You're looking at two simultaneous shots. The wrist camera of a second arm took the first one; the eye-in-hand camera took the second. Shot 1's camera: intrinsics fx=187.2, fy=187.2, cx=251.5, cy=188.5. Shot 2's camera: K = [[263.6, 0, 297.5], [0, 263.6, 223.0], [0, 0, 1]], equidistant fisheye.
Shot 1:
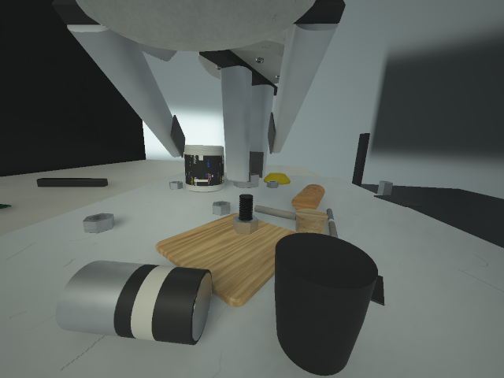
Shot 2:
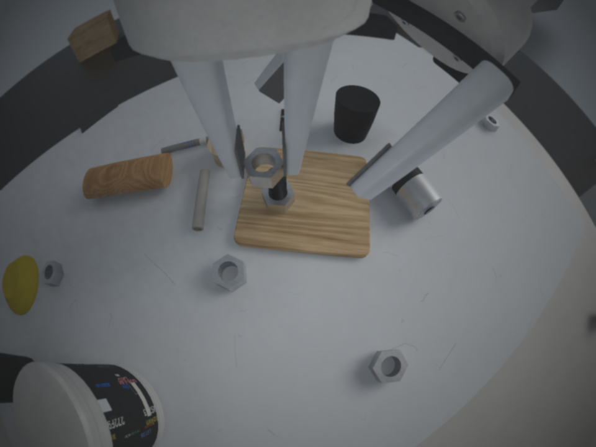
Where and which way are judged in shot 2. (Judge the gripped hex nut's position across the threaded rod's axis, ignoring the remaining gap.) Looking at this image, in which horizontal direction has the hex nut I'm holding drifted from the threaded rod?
To the left.

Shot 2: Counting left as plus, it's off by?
6.2 mm

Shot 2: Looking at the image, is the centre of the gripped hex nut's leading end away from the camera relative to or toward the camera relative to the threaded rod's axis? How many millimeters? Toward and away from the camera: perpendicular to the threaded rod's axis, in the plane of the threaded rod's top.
Toward, 3.6 mm

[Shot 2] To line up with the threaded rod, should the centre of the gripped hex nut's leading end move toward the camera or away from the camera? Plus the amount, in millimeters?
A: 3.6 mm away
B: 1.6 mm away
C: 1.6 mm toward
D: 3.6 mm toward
A

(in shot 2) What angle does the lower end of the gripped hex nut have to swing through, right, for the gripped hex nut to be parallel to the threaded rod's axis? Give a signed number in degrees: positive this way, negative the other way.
-2

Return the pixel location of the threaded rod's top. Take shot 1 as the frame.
(246, 195)

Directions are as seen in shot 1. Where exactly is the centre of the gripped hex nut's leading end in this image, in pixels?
(245, 185)

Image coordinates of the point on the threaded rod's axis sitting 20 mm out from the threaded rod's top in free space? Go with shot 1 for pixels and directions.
(247, 171)

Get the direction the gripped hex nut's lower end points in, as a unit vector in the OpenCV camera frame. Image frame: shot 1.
[-0.03, 0.98, 0.20]

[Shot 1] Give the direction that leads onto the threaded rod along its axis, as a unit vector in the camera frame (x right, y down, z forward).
[-0.04, 0.97, 0.23]

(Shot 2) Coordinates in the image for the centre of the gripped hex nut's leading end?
(265, 173)

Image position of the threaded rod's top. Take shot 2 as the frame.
(276, 173)

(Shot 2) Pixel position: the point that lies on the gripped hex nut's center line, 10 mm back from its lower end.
(263, 162)

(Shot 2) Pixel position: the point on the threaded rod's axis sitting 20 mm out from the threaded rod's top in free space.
(274, 151)

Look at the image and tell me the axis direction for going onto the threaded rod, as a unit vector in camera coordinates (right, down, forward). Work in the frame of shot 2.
[-0.02, 0.43, 0.90]

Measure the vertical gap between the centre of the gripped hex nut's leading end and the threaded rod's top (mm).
6.8 mm

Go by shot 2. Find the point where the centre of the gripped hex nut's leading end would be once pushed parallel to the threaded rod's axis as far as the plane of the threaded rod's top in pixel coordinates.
(266, 180)

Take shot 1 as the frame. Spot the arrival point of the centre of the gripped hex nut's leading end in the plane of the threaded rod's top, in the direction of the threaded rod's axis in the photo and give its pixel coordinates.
(245, 193)

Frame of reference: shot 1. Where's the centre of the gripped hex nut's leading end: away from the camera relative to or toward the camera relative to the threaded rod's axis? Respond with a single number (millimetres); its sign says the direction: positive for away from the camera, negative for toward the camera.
7.2

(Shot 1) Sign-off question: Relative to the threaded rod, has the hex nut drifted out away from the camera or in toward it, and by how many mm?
Out away from the camera, 7.2 mm
